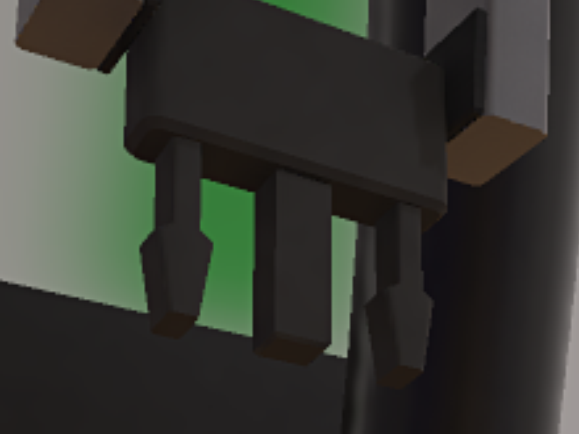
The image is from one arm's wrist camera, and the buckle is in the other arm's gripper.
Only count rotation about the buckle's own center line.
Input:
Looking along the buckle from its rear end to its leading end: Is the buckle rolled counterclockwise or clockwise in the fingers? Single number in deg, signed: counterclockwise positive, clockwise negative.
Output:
1
